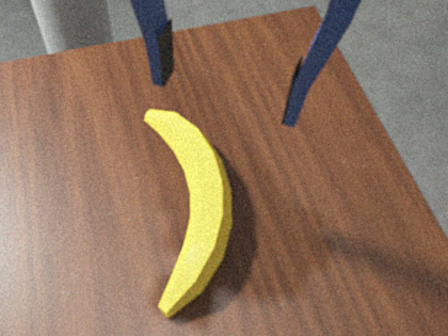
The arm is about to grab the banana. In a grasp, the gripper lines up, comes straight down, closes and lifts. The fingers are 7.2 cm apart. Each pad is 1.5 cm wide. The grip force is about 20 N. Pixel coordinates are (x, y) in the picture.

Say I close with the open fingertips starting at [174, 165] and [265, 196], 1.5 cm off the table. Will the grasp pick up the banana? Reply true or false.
false
